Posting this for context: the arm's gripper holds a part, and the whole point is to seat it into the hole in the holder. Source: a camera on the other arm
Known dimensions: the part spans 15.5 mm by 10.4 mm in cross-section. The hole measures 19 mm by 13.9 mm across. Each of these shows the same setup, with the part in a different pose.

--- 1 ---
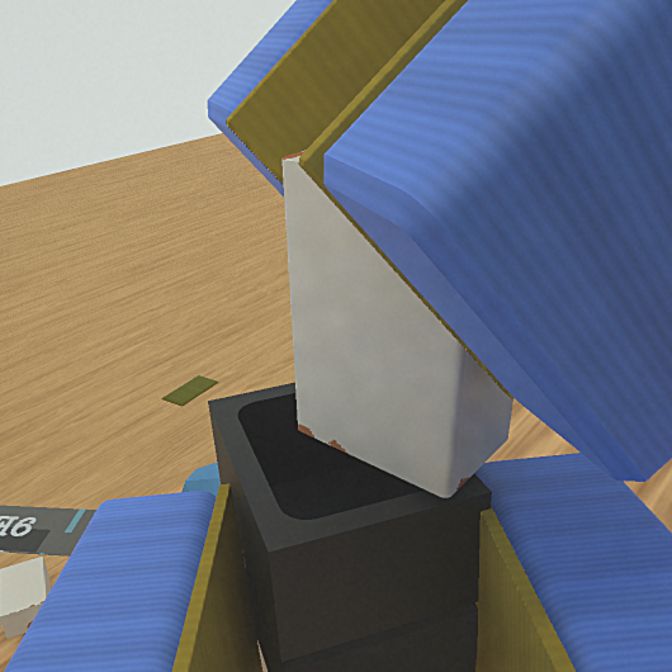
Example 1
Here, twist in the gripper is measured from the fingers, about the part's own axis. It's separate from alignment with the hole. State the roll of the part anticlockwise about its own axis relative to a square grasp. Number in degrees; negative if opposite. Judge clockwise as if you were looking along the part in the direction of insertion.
31

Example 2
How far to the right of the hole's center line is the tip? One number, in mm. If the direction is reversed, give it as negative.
6.1

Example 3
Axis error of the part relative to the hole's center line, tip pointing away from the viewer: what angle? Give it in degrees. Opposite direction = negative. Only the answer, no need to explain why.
2

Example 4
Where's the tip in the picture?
(400, 433)

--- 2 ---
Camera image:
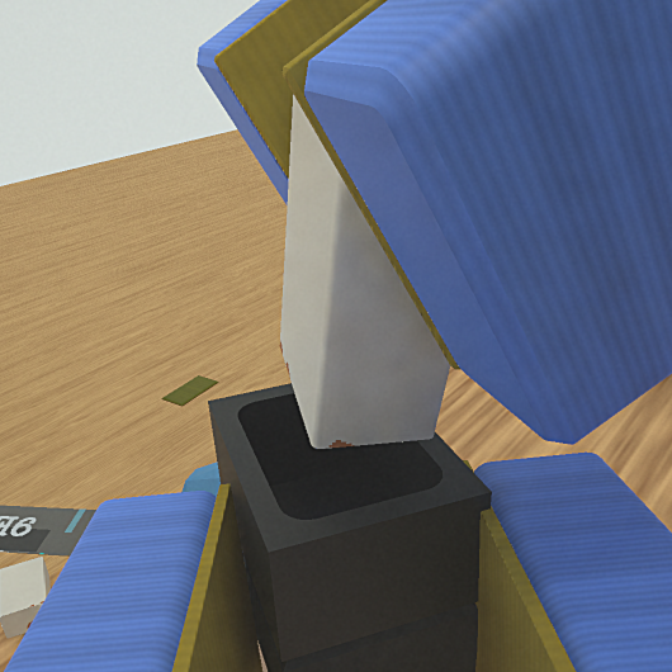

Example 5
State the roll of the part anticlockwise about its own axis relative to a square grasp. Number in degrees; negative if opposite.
-6

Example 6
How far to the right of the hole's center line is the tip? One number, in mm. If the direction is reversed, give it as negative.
1.9

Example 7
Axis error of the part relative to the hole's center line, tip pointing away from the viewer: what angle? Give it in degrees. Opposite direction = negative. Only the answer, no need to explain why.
7

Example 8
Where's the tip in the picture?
(350, 387)

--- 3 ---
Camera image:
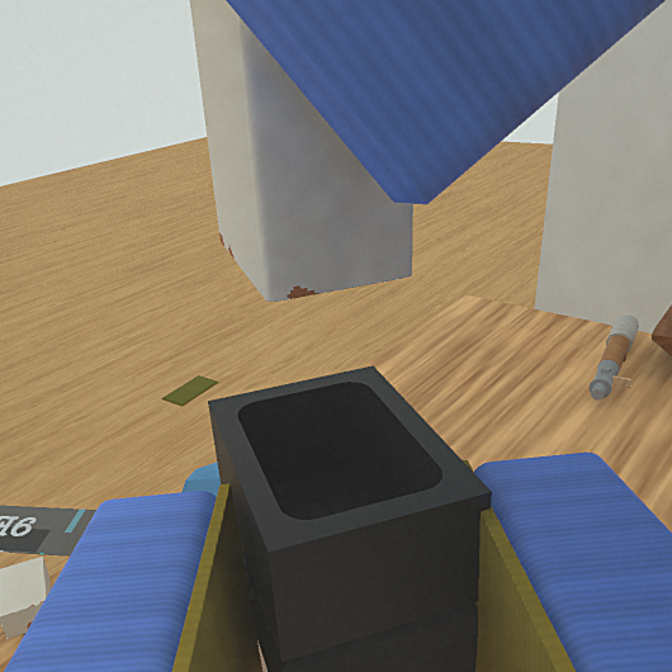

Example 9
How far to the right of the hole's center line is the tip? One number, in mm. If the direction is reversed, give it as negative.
-1.1

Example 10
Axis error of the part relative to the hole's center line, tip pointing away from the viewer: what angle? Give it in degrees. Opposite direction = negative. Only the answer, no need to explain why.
0

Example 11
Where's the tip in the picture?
(306, 256)

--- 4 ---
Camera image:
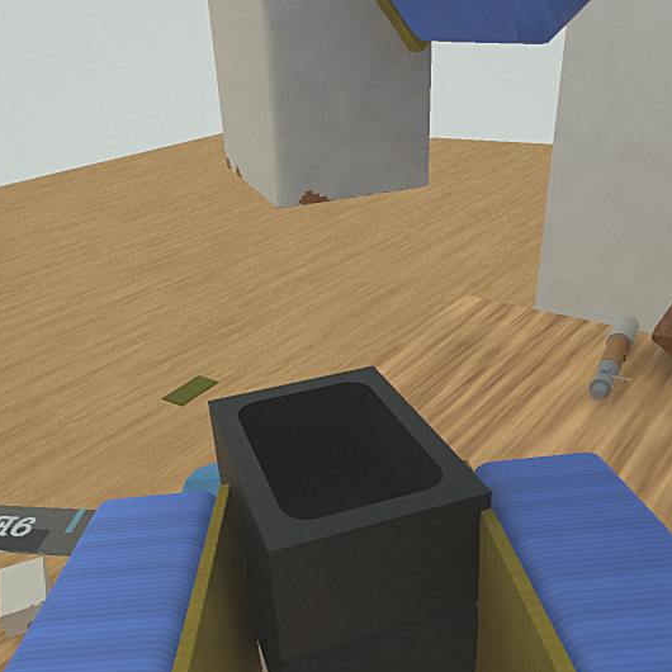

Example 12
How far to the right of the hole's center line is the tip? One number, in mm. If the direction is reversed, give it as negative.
0.0

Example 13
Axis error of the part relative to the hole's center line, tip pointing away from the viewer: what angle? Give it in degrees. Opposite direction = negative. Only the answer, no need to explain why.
0

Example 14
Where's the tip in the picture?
(317, 174)

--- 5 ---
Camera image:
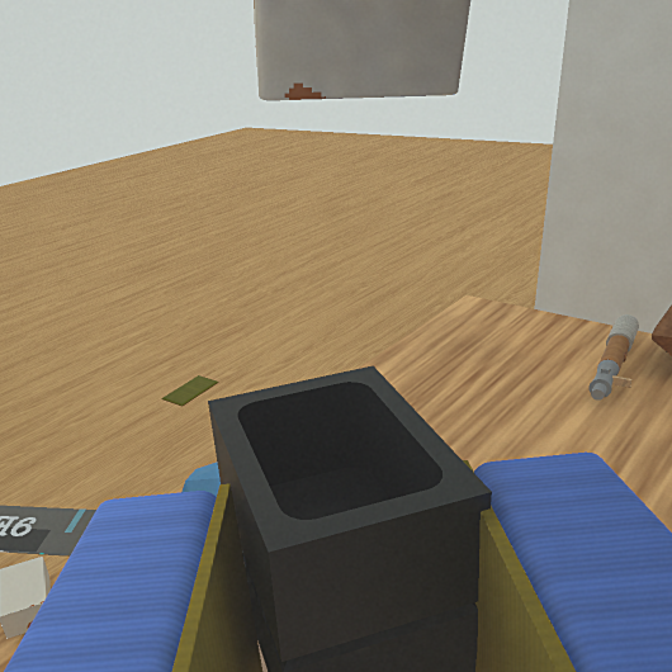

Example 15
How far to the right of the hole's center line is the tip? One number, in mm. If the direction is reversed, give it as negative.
2.0

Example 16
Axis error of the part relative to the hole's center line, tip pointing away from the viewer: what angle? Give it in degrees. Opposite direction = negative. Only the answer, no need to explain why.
10

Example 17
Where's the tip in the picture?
(342, 59)

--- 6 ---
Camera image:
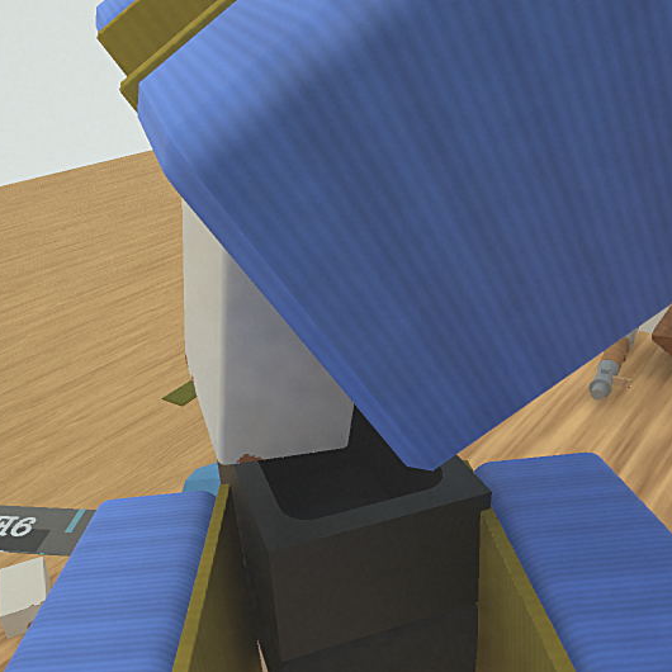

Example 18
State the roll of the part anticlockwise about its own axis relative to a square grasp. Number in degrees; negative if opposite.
0

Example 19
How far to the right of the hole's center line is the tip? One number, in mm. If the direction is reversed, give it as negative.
-5.9

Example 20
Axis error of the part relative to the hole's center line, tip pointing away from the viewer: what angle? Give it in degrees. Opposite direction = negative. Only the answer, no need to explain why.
6

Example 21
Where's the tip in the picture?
(260, 398)

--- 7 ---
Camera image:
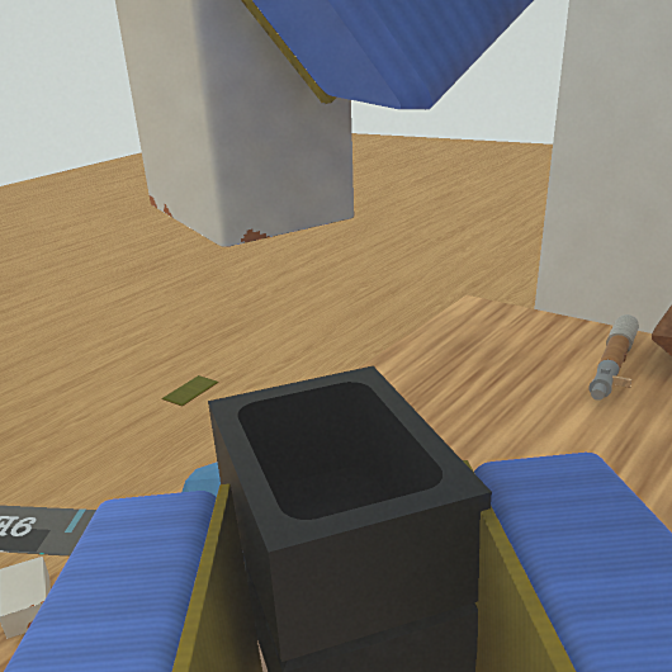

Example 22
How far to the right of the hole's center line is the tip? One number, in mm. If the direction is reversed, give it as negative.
-5.6

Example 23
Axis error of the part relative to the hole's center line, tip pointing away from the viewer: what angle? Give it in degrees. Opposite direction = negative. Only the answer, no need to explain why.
0

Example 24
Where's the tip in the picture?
(244, 210)

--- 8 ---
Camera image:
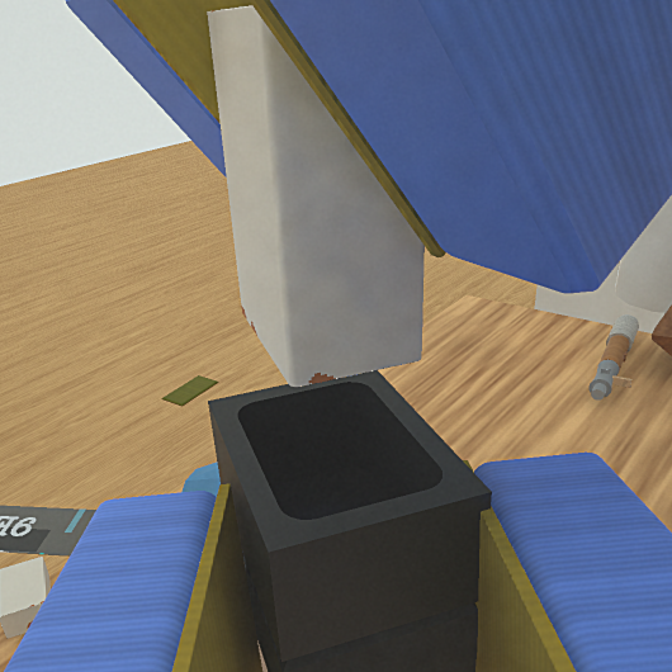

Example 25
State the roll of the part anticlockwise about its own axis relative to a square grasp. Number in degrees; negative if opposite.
-15

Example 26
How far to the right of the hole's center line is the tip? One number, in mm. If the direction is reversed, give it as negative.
-0.1

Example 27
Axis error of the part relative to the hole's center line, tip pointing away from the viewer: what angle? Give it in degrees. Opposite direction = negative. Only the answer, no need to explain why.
0

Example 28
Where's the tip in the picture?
(323, 333)
